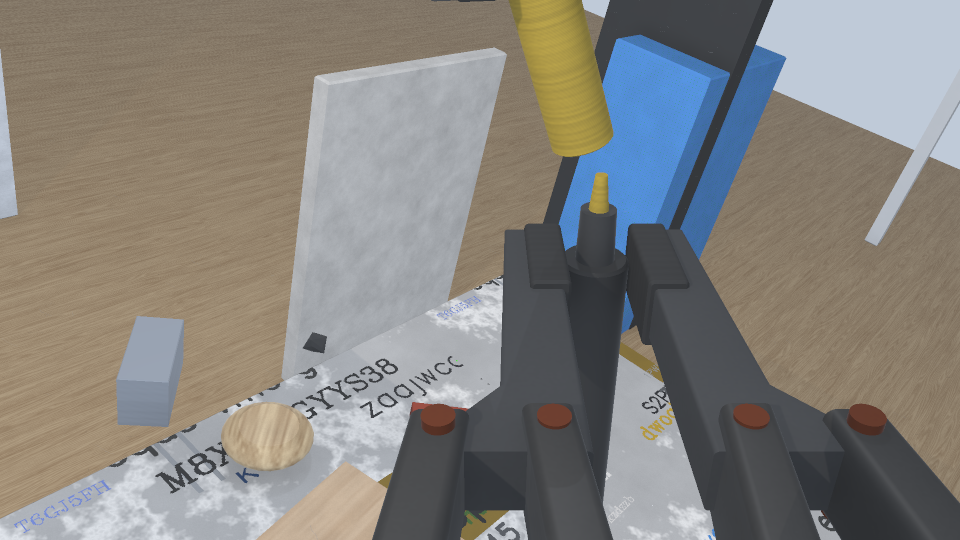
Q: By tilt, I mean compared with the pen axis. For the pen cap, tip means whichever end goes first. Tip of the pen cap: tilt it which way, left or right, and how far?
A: 17° to the left

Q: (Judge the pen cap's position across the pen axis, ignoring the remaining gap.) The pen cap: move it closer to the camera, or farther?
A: Closer

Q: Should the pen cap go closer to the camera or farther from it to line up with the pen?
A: Closer

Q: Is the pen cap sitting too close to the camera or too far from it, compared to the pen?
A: Too far

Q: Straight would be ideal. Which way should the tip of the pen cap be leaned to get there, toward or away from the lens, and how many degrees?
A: Toward the lens, 6°

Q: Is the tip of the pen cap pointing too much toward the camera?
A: No

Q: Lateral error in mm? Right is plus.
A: -3.9 mm

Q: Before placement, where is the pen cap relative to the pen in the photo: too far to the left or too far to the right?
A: It's too far to the left.

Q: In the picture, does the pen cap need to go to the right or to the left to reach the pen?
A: It needs to go to the right.
